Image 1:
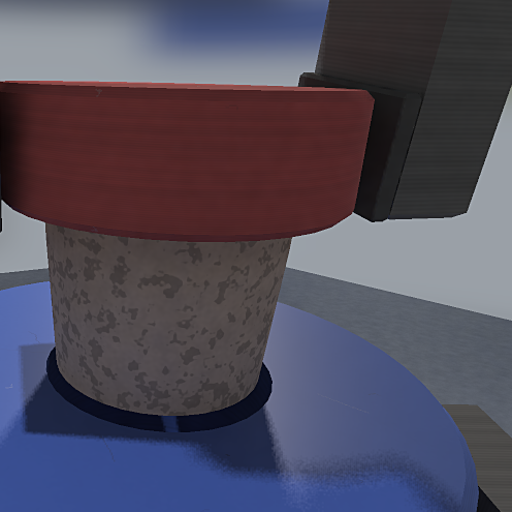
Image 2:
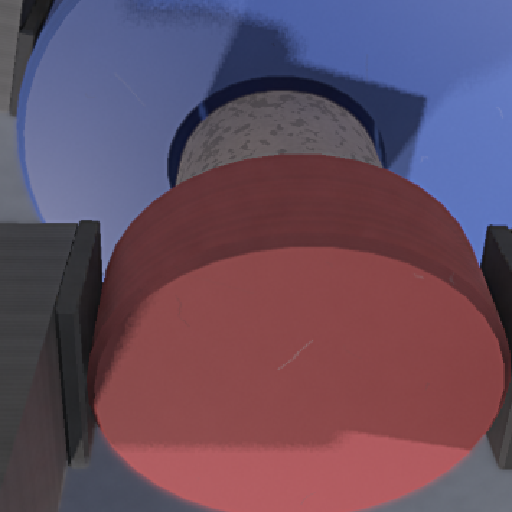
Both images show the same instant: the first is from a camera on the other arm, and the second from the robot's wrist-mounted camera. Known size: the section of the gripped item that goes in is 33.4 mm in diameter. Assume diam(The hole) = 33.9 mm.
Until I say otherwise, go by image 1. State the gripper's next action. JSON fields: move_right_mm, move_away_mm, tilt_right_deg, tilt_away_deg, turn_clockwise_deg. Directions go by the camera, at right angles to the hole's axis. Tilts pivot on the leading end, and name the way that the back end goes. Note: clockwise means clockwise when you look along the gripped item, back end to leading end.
{"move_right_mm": 0.2, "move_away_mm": 0.0, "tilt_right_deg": 0, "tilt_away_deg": 0, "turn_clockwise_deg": 0}
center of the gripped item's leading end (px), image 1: x=155, y=358
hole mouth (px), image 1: x=156, y=365
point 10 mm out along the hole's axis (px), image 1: x=161, y=305
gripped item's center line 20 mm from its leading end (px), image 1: x=164, y=231
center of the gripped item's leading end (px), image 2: x=278, y=174
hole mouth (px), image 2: x=276, y=169
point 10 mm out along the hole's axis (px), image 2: x=280, y=212
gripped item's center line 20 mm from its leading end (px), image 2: x=287, y=269
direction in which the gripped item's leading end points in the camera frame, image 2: [-0.01, -0.49, 0.87]
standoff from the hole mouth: 1.1 mm
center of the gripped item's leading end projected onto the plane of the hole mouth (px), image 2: x=277, y=169
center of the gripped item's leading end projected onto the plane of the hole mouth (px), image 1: x=155, y=365
